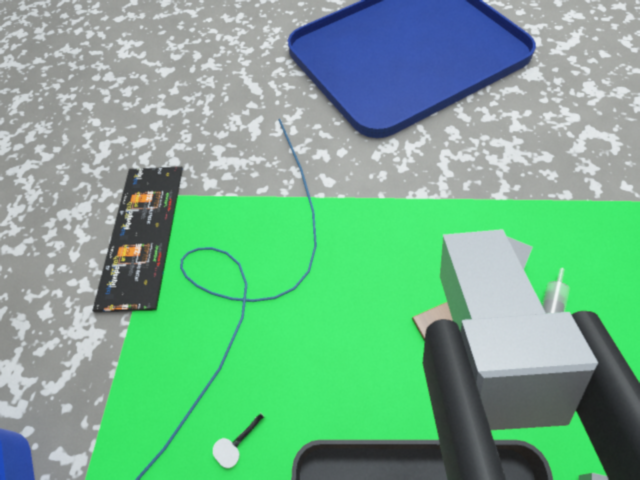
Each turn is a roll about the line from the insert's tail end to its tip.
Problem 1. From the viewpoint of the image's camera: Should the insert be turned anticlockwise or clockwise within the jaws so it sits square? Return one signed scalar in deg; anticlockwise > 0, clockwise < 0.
-2

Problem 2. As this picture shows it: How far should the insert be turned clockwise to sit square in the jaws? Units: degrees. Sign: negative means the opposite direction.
2
